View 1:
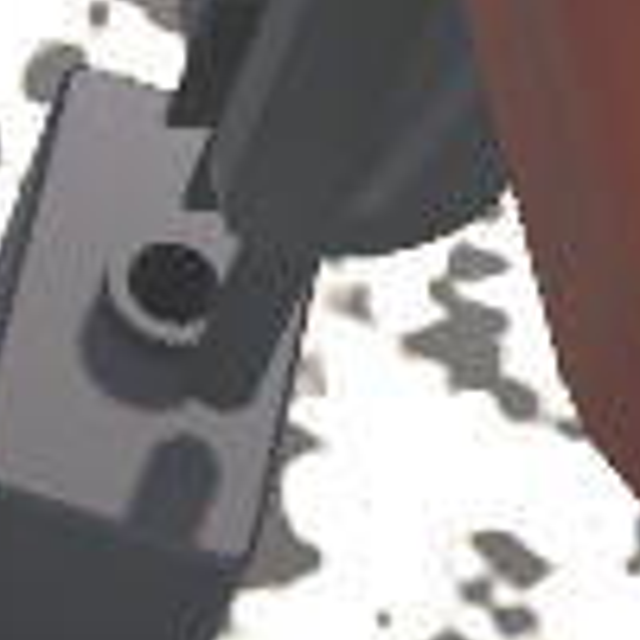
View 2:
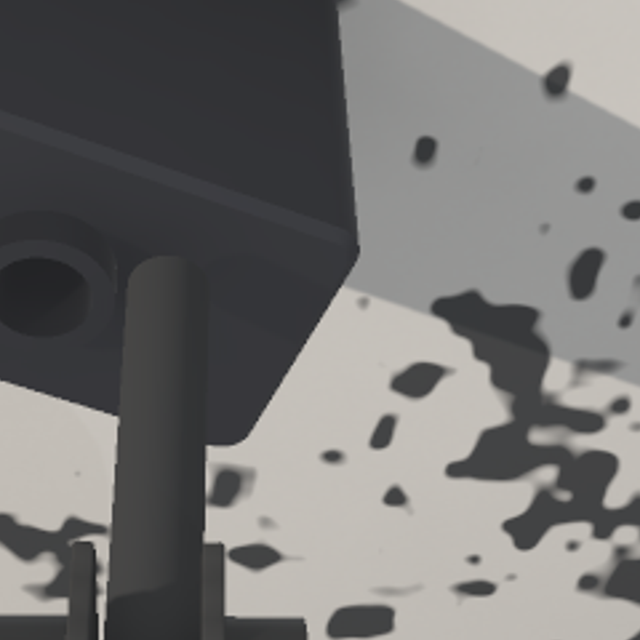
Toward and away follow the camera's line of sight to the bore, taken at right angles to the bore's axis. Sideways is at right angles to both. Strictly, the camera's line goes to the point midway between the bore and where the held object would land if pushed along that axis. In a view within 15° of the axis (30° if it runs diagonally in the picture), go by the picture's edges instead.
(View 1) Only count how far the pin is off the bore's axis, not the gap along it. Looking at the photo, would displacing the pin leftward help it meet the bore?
Yes
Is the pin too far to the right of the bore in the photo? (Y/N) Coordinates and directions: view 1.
Y
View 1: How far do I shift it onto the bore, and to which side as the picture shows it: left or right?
7 mm to the left
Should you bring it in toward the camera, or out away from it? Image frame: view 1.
Out away from it
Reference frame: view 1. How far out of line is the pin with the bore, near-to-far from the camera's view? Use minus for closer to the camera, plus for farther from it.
-7 mm
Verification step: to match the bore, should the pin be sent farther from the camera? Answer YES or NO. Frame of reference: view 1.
YES
